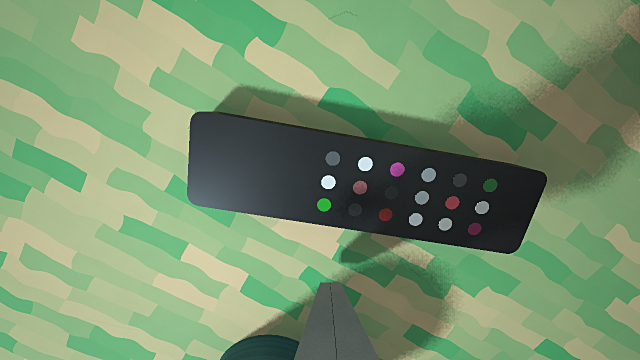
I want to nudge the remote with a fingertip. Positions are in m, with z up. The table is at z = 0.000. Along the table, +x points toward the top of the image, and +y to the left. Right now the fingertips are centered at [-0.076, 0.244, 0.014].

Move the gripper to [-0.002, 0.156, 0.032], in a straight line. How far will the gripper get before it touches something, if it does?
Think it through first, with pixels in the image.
Path of the gripper's tip: [329, 286] to [536, 166]
Height above the table: 0.014 m to 0.032 m
Nothing is in the way.
Answer: All the way
